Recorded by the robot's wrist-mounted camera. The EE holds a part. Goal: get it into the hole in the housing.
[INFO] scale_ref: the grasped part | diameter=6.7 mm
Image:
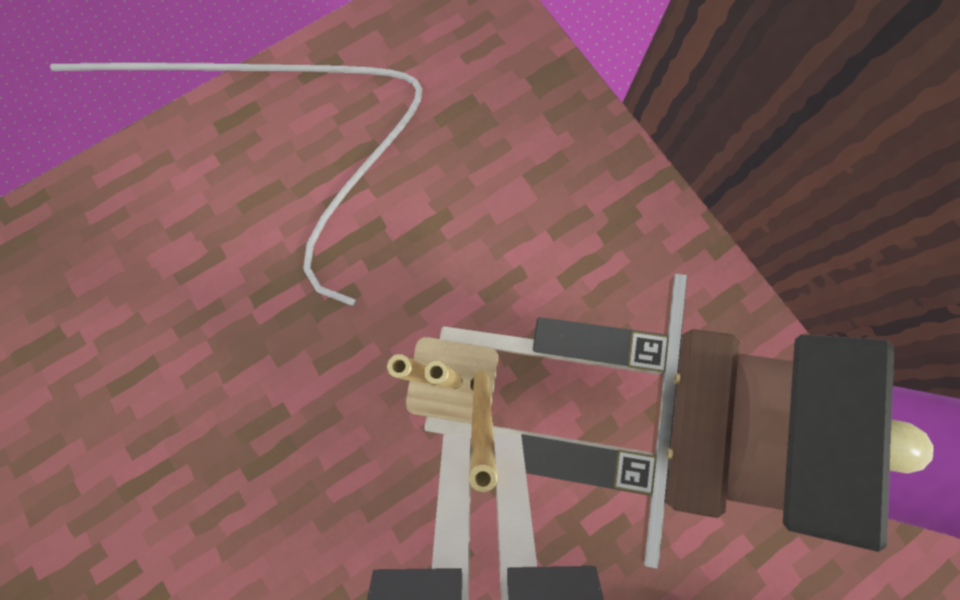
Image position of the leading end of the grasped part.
[481, 377]

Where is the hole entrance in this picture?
[476, 384]

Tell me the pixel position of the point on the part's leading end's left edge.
[474, 377]

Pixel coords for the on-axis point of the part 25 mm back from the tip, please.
[481, 387]

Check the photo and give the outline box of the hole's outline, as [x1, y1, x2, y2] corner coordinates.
[469, 377, 484, 392]

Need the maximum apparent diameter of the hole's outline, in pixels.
15

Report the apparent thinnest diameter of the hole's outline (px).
14

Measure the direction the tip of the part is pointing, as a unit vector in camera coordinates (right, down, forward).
[0.00, -0.04, 1.00]

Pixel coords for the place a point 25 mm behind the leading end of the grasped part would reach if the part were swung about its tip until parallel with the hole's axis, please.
[481, 375]

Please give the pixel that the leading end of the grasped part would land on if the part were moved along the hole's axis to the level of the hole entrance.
[481, 377]

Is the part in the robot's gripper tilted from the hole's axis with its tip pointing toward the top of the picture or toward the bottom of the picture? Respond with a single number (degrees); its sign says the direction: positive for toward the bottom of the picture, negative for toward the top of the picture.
-12.0

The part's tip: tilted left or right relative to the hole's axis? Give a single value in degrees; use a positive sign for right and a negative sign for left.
-0.2

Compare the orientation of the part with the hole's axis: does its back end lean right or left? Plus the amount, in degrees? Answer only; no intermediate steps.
0.2 degrees right

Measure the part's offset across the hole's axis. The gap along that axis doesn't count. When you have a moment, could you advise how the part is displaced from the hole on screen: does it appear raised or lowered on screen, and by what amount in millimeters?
Raised, 3 mm

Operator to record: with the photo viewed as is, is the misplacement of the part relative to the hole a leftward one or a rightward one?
Rightward

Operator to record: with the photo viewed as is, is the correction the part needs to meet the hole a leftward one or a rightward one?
Leftward
